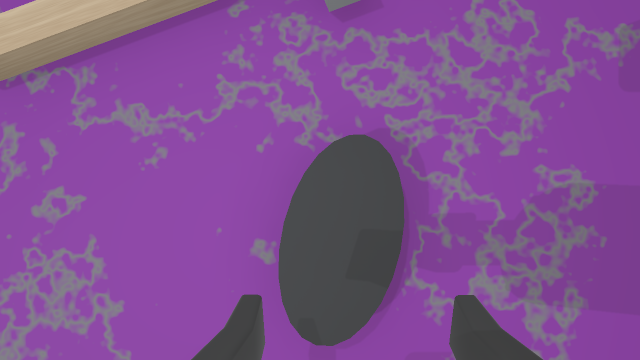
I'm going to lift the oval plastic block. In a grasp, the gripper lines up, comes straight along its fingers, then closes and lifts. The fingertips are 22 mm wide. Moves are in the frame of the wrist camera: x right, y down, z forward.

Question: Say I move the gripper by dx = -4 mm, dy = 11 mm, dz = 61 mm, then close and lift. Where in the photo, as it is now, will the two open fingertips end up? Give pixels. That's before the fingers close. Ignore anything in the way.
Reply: (274, 296) and (401, 296)

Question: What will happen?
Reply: It's held firmly, and lifts cleanly.

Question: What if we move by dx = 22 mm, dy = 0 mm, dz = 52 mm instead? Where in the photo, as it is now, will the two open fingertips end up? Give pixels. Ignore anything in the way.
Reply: (322, 280) and (457, 280)

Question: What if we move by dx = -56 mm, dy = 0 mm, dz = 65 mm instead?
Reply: (179, 273) and (303, 273)

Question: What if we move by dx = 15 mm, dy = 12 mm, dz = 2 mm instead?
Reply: (306, 351) and (491, 352)

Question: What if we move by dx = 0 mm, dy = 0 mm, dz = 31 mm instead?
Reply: (275, 293) and (426, 294)

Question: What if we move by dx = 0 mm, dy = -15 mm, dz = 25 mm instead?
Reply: (272, 263) and (430, 263)

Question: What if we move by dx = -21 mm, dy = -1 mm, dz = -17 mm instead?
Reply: (190, 337) and (405, 338)
